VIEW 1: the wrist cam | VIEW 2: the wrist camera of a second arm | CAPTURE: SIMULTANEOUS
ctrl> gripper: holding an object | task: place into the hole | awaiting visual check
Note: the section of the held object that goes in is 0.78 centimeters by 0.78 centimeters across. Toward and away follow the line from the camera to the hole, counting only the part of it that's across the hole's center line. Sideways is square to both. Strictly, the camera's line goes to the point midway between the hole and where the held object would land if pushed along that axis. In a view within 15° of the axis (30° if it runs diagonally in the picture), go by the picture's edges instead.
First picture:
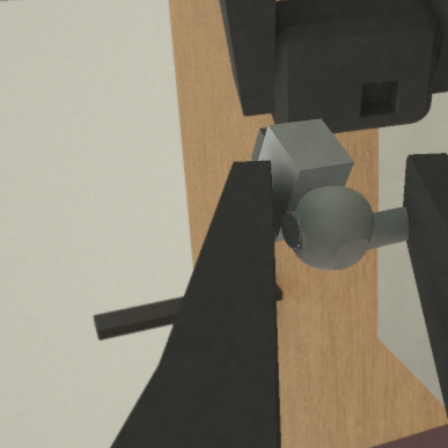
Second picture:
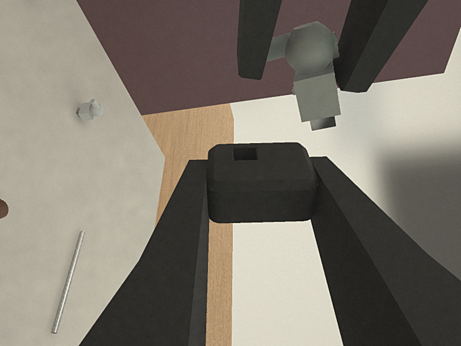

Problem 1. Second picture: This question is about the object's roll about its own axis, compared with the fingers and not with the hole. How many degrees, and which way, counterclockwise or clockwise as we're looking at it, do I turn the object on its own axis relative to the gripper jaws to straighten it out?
17 degrees counterclockwise
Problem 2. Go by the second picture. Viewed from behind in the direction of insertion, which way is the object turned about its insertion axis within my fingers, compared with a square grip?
Clockwise
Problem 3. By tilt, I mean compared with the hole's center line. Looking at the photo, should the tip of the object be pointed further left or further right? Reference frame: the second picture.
It should be pointed further left.
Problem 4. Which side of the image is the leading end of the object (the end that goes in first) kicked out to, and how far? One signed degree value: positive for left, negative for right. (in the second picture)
-17°
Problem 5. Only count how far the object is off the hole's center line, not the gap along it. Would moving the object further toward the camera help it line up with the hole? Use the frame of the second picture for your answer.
Yes
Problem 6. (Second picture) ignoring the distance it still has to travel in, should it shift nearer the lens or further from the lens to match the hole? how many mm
nearer the lens, 4.8 mm
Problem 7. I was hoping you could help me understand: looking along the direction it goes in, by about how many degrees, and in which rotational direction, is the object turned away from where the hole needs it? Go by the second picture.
13° clockwise
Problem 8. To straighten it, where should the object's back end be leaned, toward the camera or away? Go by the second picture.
It should be leaned toward the camera.
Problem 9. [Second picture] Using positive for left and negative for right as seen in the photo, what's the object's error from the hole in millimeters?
-25.8 mm
